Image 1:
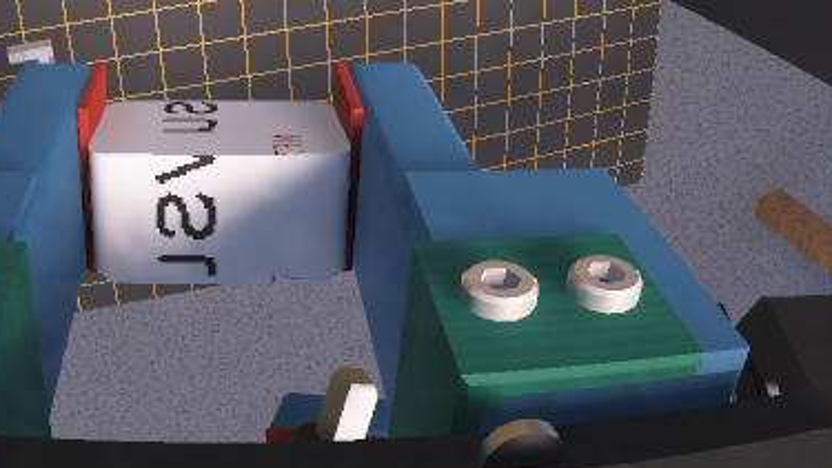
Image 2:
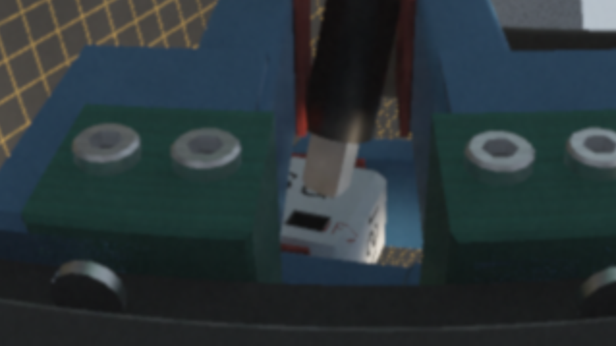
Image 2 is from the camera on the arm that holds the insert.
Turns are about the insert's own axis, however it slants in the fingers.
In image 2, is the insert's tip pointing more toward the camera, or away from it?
Away
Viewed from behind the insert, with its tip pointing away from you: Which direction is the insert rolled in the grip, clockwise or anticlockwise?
Clockwise
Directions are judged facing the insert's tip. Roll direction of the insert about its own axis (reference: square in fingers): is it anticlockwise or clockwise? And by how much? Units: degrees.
27 deg anticlockwise
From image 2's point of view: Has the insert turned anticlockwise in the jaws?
No
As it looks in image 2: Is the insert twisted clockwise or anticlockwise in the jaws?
Clockwise
